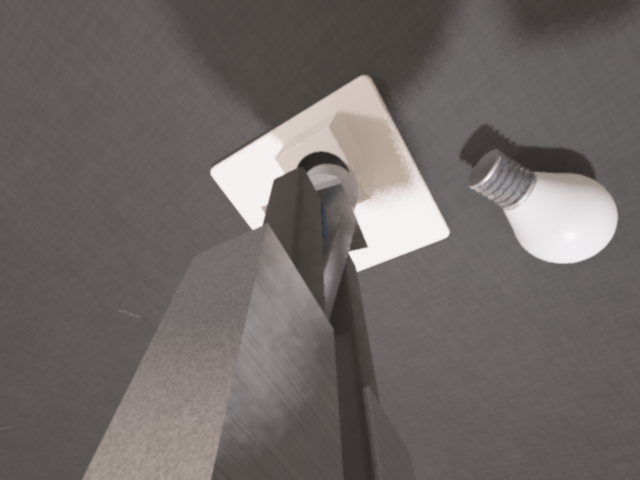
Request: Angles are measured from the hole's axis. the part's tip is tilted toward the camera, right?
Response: yes
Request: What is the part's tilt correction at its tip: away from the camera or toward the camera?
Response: The tip needs 4° away from the camera.
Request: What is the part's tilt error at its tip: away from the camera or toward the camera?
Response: The tip is off by 4° toward the camera.
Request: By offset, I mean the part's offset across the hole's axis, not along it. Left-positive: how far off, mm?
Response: -4 mm
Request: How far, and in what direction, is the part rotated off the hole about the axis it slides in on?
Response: 9 degrees clockwise
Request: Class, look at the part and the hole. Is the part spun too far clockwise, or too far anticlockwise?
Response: clockwise
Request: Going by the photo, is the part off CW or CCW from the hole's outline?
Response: It's off 9° CW.
